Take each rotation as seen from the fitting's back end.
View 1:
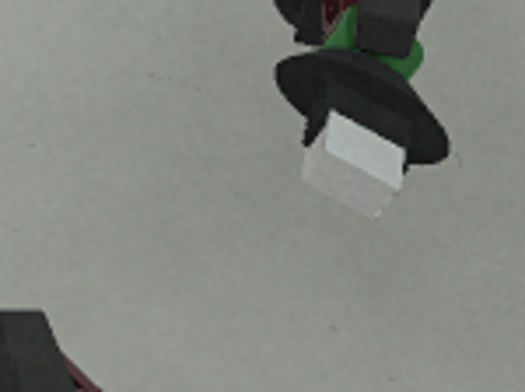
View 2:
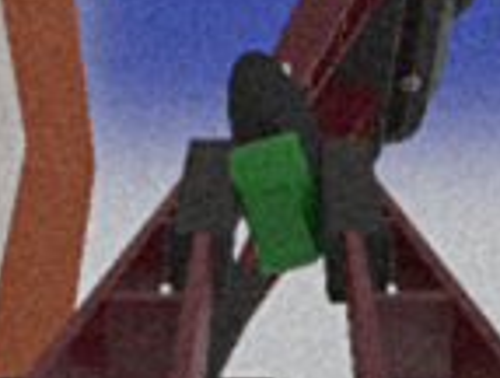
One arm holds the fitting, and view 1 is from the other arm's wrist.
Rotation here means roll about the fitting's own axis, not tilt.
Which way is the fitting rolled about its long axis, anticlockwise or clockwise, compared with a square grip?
anticlockwise
